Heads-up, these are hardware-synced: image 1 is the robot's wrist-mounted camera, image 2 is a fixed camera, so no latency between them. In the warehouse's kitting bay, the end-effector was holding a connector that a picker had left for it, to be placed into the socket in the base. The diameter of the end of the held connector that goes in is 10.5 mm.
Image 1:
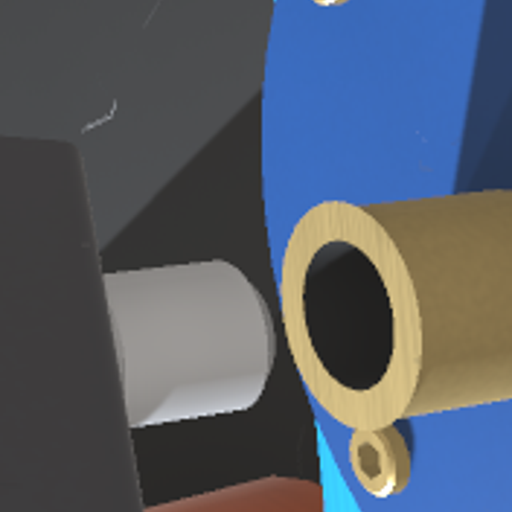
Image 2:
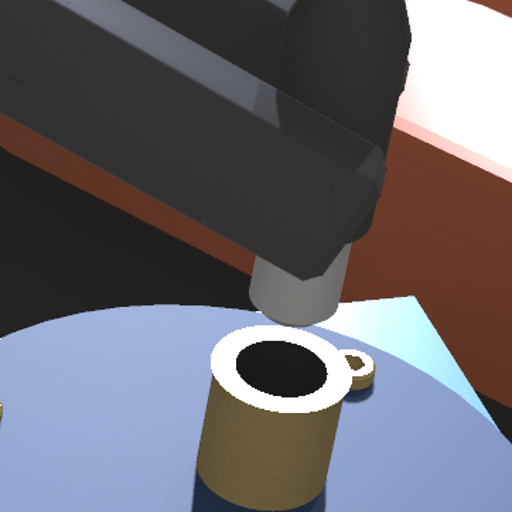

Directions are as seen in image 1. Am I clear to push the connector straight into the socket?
Yes. It's lined up and straight, so push it straight in.
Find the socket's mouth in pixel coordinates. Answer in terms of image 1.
(346, 315)
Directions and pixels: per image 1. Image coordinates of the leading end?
(245, 331)
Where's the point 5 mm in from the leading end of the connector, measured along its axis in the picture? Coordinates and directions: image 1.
(184, 340)
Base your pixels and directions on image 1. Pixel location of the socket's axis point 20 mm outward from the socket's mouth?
(103, 350)
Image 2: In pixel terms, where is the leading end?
(291, 308)
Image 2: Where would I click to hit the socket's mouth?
(281, 368)
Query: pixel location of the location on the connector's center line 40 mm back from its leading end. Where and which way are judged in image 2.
(350, 18)
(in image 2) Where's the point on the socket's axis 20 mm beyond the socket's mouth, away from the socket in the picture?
(309, 230)
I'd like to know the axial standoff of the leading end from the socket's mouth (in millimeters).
9 mm
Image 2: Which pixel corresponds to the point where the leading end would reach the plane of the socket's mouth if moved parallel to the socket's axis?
(279, 368)
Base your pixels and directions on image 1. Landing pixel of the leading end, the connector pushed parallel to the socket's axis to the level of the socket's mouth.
(348, 316)
